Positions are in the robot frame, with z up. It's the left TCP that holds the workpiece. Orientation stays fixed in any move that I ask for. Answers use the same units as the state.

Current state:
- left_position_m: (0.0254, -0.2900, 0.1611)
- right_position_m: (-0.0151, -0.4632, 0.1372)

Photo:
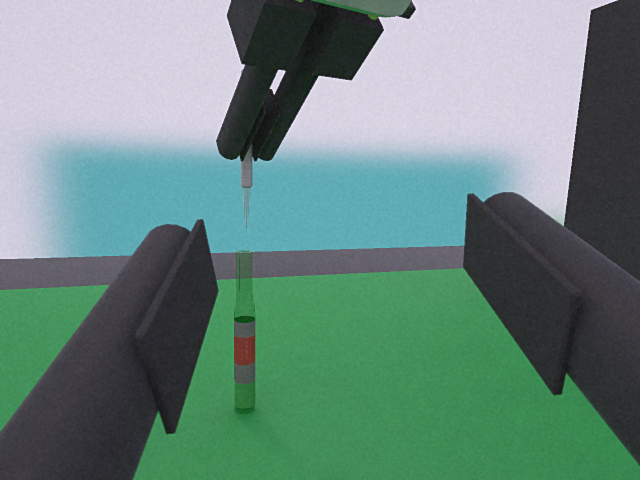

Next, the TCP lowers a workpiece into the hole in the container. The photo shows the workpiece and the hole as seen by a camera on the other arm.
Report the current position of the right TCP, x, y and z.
(-0.0151, -0.4632, 0.1372)
